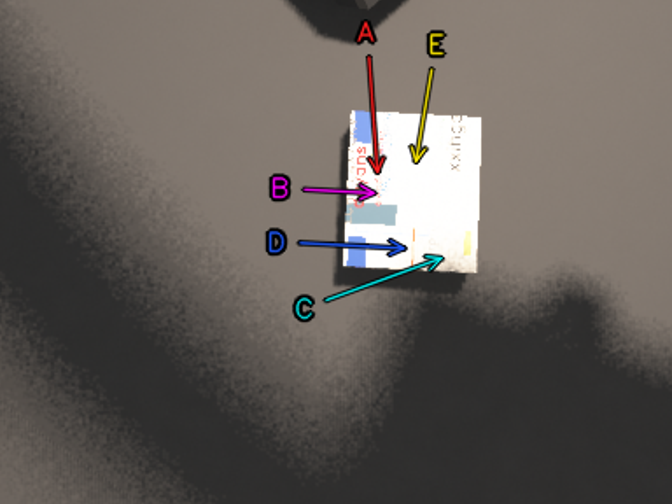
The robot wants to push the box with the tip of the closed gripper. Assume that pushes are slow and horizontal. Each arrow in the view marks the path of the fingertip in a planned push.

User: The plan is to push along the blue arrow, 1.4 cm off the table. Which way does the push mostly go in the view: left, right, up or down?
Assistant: right

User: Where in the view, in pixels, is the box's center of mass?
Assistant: [411, 193]

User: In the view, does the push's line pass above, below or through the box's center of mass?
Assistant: Below it

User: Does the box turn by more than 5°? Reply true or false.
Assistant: true
